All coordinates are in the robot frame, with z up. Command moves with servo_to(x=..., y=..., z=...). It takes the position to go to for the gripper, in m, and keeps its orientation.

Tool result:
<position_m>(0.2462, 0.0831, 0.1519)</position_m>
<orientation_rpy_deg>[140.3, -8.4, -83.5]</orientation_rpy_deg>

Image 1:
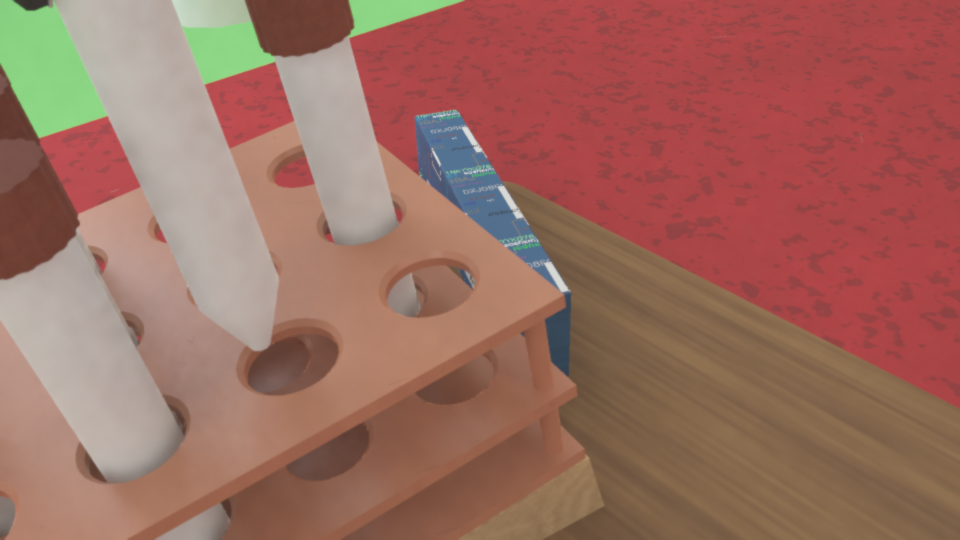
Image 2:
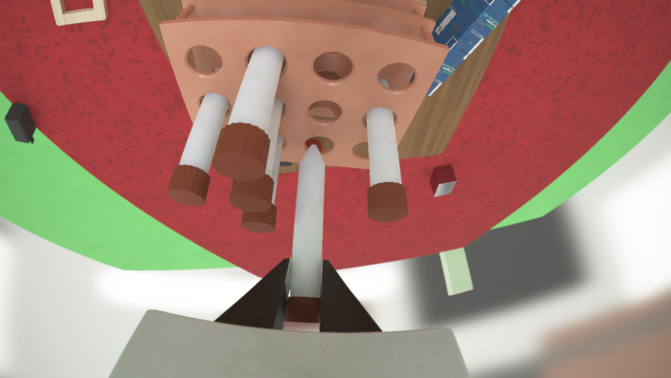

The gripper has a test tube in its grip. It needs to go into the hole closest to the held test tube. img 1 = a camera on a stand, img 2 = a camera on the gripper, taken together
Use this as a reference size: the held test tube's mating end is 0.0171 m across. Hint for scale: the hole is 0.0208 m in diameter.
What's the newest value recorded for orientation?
[140.3, -8.4, -83.5]
